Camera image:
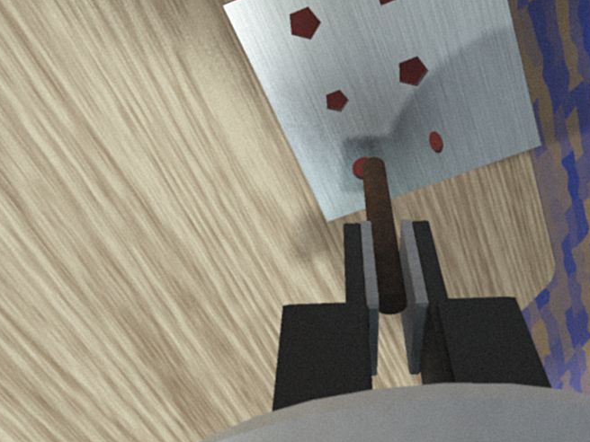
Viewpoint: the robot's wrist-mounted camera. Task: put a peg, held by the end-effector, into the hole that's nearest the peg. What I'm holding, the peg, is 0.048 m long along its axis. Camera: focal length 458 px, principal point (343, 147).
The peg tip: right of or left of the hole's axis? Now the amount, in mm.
2.6 mm right

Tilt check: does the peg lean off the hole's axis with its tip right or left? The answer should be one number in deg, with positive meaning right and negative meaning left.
3

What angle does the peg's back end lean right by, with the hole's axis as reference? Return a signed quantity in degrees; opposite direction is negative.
-3

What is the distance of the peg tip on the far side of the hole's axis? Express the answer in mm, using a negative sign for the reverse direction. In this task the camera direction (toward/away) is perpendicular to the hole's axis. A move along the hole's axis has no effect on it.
-3.9

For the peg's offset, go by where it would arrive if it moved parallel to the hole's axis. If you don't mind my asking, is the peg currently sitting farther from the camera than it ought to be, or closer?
closer

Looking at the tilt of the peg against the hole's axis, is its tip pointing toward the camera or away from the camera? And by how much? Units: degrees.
10° toward

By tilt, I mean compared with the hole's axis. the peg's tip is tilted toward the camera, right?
yes
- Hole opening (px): (364, 168)
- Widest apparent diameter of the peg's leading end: 23 px
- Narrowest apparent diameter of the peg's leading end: 19 px
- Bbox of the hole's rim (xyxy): [352, 156, 377, 180]
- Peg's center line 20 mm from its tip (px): (379, 212)
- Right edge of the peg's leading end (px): (384, 164)
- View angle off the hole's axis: 27°
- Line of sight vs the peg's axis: 37°
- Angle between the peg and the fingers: 0°
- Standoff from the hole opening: 7.4 mm
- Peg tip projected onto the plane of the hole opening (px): (370, 155)
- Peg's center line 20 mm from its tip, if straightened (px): (381, 200)
